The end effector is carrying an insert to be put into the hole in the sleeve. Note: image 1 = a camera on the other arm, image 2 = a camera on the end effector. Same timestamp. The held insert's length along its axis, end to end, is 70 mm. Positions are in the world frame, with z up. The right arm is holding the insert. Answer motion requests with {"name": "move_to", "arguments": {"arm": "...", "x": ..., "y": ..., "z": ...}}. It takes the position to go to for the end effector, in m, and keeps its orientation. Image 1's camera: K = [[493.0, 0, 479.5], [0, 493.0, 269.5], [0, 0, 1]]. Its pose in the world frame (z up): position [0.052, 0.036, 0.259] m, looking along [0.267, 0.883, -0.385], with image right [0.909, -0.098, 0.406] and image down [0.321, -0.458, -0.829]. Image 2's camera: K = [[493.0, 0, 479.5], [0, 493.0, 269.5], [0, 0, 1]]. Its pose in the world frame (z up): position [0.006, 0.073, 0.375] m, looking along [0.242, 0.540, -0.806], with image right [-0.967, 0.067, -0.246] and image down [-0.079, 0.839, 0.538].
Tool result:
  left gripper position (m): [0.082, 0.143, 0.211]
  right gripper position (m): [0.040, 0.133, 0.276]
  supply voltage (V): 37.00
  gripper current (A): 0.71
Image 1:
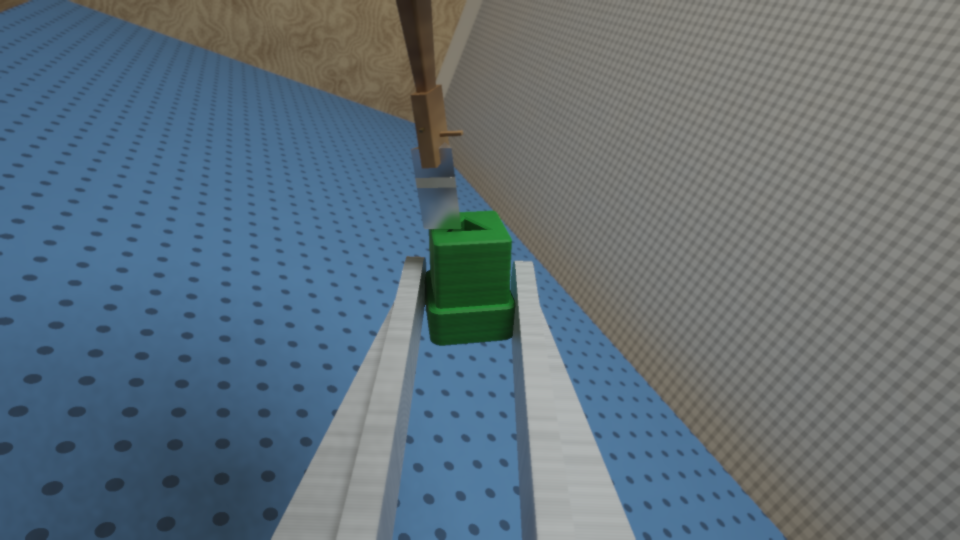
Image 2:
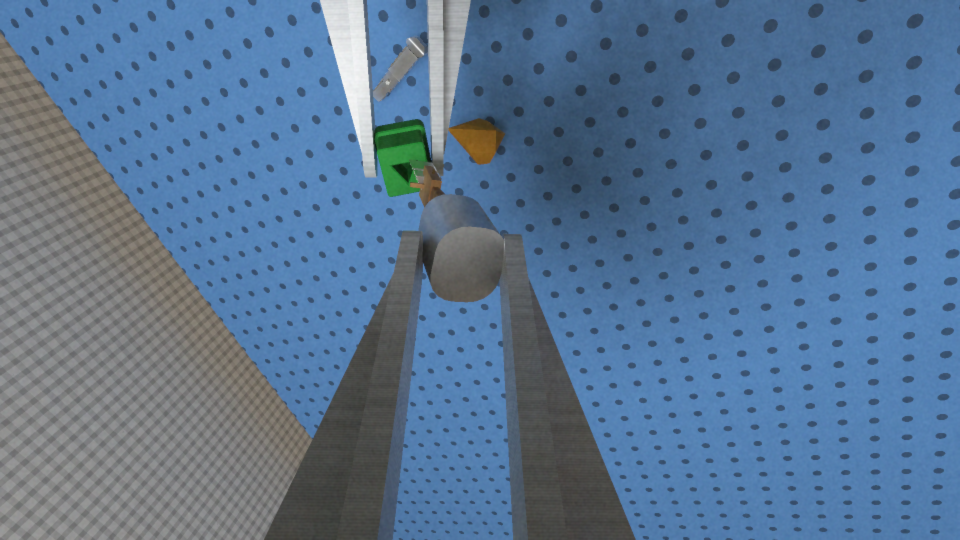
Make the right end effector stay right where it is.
{"name": "move_to", "arguments": {"arm": "right", "x": 0.040, "y": 0.133, "z": 0.276}}
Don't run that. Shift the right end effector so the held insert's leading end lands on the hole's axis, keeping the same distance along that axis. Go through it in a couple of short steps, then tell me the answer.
Now at [0.040, 0.133, 0.276]
Move by [0.004, 0.001, 0.002]
x: 0.040 + 0.004 = 0.044
y: 0.133 + 0.001 = 0.134
z: 0.276 + 0.002 = 0.278
=> {"name": "move_to", "arguments": {"arm": "right", "x": 0.044, "y": 0.134, "z": 0.278}}
